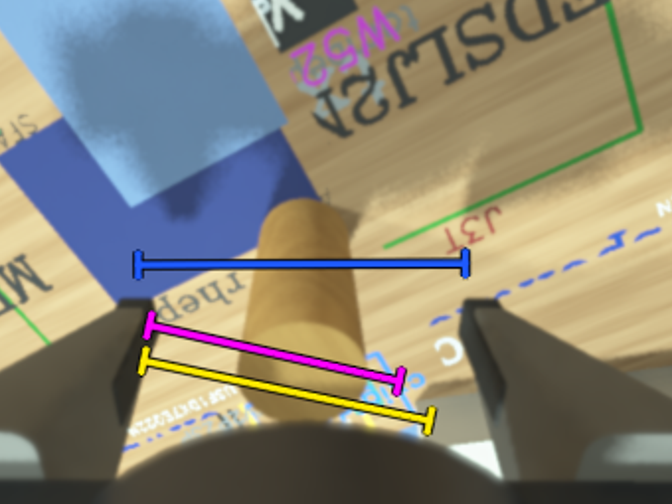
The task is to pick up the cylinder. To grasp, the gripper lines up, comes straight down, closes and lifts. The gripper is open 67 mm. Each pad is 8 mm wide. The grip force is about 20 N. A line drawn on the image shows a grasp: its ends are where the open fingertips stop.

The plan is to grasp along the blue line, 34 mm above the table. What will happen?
It's held firmly, and lifts cleanly.
